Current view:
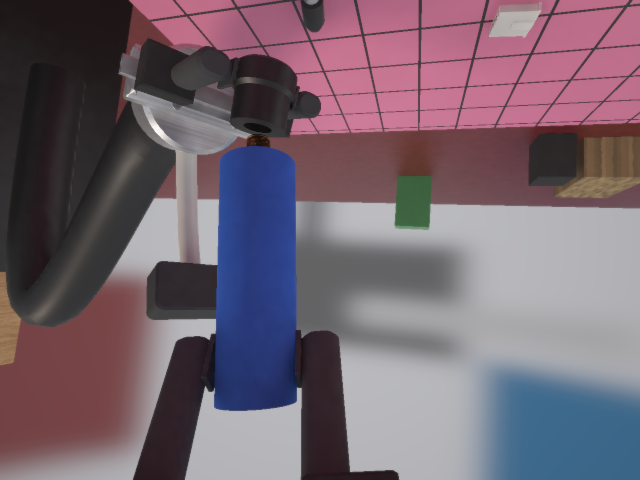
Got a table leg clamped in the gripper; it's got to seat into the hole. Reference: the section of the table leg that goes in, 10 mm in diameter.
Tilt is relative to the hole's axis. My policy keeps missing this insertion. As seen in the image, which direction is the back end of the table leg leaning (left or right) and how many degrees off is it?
Right, 7 degrees

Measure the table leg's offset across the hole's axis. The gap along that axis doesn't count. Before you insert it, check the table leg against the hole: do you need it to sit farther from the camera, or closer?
Closer

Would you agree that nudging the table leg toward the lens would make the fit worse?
No

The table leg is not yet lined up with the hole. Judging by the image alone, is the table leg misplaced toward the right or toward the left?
Toward the right

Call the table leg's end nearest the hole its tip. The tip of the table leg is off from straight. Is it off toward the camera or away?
away
